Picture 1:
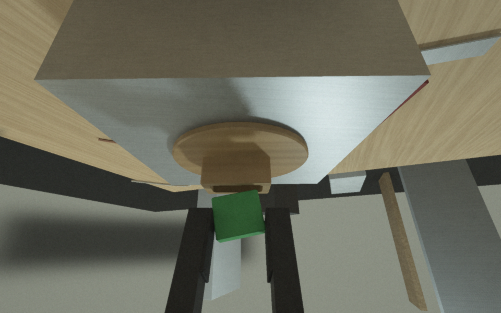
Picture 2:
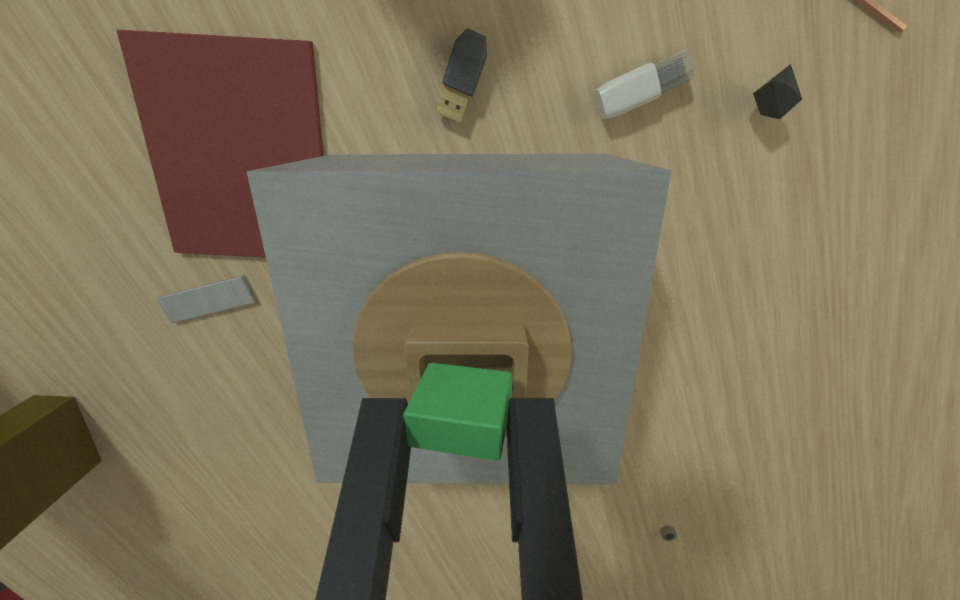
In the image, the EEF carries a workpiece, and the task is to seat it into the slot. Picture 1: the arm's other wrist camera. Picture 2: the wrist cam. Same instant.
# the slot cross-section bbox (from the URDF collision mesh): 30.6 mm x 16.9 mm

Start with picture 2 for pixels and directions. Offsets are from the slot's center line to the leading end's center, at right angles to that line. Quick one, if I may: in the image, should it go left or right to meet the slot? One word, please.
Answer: left

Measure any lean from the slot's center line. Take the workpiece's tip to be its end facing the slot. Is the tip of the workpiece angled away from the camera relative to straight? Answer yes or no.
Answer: no

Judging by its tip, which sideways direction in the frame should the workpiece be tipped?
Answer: Left

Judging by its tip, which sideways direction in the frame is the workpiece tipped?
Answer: Right

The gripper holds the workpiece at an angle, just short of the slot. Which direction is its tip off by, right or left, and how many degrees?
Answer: Right, 10 degrees

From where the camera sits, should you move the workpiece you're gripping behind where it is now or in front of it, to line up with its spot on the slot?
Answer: Behind

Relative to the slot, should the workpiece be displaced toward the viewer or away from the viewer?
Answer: Away from the viewer
